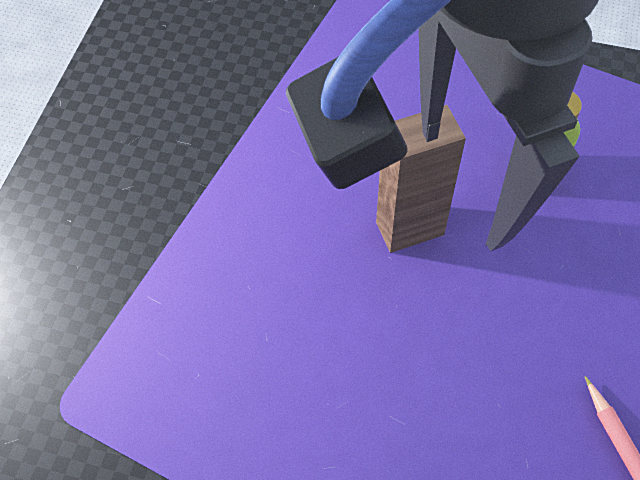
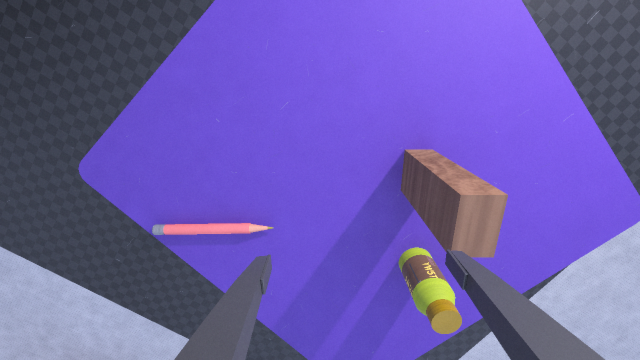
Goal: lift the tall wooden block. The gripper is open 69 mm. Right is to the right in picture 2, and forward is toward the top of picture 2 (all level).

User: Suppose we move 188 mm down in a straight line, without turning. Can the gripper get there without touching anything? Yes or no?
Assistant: Yes
